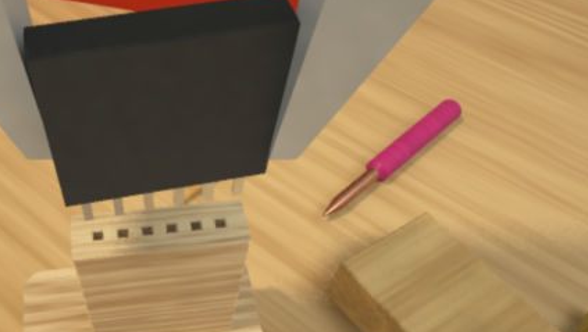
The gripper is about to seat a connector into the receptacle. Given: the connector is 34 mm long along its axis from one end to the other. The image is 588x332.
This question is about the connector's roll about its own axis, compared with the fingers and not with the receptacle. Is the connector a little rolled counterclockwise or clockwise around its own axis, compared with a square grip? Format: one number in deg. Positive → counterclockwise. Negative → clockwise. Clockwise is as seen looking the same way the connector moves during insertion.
11
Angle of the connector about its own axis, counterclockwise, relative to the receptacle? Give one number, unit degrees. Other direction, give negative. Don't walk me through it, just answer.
5
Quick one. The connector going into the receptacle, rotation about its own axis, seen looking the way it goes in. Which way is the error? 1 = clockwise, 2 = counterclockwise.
2
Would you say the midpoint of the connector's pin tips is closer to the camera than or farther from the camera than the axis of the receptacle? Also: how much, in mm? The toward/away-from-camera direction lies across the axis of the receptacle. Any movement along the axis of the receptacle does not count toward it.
closer, 8.4 mm
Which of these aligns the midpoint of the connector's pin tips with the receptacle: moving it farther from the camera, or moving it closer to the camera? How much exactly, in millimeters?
farther, 8.4 mm
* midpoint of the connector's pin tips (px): (163, 204)
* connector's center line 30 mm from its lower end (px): (161, 55)
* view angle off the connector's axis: 37°
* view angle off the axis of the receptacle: 35°
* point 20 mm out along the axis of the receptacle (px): (157, 163)
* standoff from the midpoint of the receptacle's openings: 19.1 mm
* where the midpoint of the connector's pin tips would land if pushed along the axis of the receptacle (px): (164, 263)
